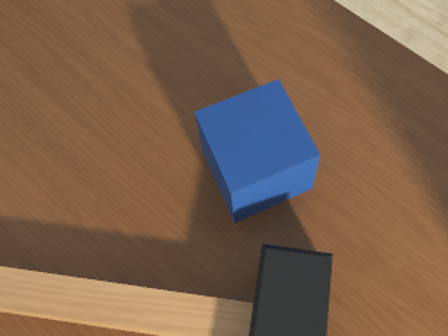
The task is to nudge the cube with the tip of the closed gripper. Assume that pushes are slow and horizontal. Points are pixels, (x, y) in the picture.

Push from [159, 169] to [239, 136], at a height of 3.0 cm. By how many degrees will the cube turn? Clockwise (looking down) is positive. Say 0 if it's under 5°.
22
